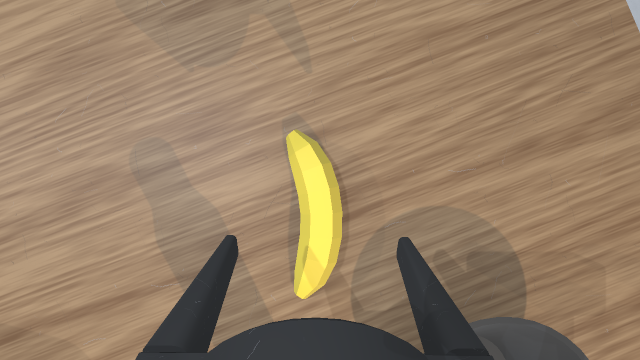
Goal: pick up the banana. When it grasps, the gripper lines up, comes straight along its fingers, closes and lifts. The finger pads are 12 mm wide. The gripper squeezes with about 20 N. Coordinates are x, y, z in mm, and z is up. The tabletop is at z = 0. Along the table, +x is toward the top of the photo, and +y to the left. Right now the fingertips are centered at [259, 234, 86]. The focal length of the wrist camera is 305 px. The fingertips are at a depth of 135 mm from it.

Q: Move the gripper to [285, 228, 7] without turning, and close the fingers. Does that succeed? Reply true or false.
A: true

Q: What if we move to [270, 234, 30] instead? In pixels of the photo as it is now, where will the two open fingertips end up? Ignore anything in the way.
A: [261, 210] and [374, 211]

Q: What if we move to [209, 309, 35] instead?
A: [135, 312] and [252, 313]
